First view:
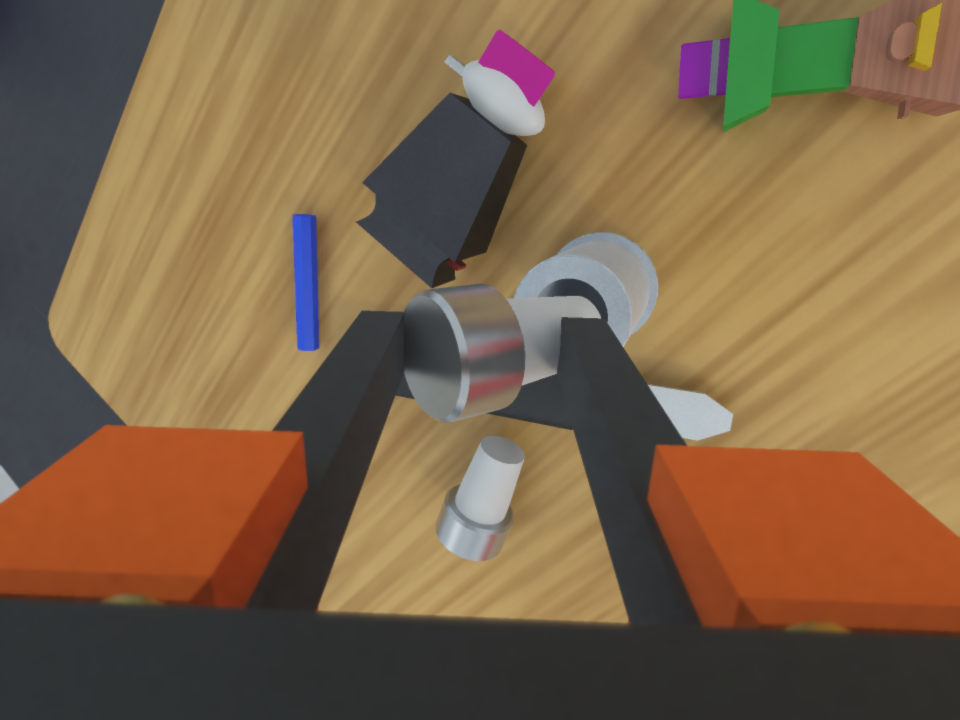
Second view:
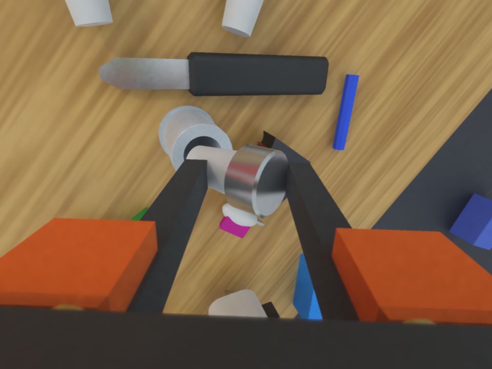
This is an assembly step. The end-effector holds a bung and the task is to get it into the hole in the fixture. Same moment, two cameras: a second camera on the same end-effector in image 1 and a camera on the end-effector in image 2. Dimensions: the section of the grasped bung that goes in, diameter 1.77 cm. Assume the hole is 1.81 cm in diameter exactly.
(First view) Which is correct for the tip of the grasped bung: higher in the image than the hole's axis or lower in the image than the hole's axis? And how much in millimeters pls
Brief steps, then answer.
Tip at [578, 330], hole at [569, 316]
Gap along the axis ≈ 10.2 mm
Pushed straight in, it lands at [588, 319]
Its miss has a component of 1.7 px toward the bottom of the picture
Scale that way ≈ 4.16 px/mm
Offset = 1.7 / 4.16 = 0.4 mm
Final answer: 0.4 mm lower

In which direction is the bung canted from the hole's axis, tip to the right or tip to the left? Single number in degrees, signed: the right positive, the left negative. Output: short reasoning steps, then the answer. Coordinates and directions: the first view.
Tip at [578, 330]
30 mm back along its center line: [462, 351]
If it were straight, that would be at [539, 370]
The difference has a component of 87.4 px to the left
At about 5.25 px/mm, that's 87.4 / 5.25 = 16.6 mm
Its tail end leans asin(16.6 / 30) = 34° that way, so its tip points to the right
Final answer: 34
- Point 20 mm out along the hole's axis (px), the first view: [546, 337]
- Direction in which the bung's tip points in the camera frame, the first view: [0.83, -0.16, 0.53]
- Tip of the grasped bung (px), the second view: [198, 162]
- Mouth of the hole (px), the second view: [203, 155]
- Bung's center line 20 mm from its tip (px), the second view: [235, 173]
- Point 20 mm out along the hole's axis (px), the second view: [214, 170]
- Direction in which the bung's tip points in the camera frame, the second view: [-0.80, -0.25, 0.54]
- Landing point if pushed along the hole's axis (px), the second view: [193, 155]

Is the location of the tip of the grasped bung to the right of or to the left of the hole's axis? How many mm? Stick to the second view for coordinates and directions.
4.5 mm left

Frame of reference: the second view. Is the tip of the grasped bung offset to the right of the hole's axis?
No
